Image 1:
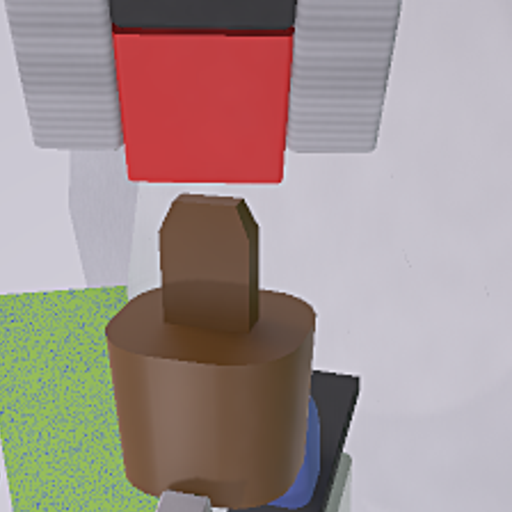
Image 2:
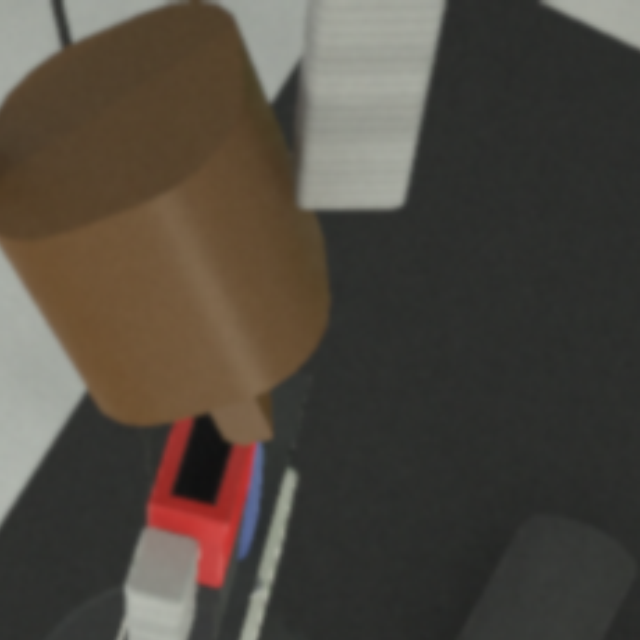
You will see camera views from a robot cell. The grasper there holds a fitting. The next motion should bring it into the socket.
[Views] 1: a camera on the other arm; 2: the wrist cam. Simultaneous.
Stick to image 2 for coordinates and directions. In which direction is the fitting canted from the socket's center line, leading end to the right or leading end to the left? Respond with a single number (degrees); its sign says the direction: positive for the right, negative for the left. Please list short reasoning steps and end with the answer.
Leading end at (257, 413)
30 mm back along its center line: (156, 215)
If it were straight, that would be at (284, 229)
The difference has a component of 130.3 px to the left
At about 10.49 px/mm, that's 130.3 / 10.49 = 12.4 mm
Its back end leans asin(12.4 / 30) = 24° that way, so its leading end points to the right
Answer: 24

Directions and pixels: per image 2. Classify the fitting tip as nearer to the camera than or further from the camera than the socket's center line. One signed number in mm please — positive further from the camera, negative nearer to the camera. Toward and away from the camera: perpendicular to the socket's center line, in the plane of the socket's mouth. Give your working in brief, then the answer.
Image 2: leading end at (257, 413), socket at (206, 455)
Image 1: leading end at (208, 199), socket at (206, 154)
Let g be the gap along the axis, d the offset away from image 2's camera, and s the offset to the right in image 2
s ≈ 5.6 mm
In image 2 it looks 5.4 mm out along the axis: 0.53 g + 0.85 d - 0.03 s = 5.4
In image 1 it looks 5.5 mm out along the axis: 0.77 g + 0.12 d - 0.62 s = 5.5
Solving: g = 11.8 mm, d = -0.8 mm
Answer: -0.8

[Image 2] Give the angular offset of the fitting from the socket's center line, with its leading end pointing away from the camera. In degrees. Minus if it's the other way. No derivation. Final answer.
-6

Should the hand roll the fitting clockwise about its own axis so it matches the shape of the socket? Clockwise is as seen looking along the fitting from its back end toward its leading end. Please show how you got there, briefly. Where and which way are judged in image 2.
Across its leading end, its midline runs from (242, 417) to (271, 409)
Matched to the socket, that would run from (243, 414) to (270, 413)
So it's rolled about 17° anticlockwise
Answer: Yes

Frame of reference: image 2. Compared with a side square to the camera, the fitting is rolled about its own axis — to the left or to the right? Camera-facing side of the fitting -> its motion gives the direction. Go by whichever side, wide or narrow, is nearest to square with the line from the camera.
Left

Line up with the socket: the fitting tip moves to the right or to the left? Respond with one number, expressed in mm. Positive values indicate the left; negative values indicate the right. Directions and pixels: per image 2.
5.6

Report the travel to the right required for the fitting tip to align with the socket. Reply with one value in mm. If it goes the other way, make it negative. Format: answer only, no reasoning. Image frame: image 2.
-5.6

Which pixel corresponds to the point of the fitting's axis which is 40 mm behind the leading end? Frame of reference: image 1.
(215, 453)

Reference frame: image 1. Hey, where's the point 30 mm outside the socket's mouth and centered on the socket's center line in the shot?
(208, 323)

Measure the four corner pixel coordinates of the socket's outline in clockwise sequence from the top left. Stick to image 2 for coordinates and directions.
(198, 409), (239, 419), (213, 504), (172, 493)

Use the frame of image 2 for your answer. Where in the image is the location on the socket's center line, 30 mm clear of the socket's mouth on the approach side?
(218, 300)

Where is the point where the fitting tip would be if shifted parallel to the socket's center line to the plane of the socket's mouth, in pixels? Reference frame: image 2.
(249, 466)

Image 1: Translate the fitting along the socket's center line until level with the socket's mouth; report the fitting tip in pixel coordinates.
(207, 122)

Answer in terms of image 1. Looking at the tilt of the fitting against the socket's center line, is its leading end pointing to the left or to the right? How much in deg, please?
Left, 1°
